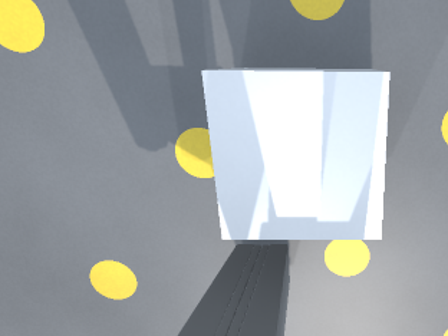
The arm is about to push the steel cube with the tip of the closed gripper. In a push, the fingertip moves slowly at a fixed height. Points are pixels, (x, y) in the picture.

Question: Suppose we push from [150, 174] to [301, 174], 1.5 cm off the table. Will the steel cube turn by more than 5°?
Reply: Yes.
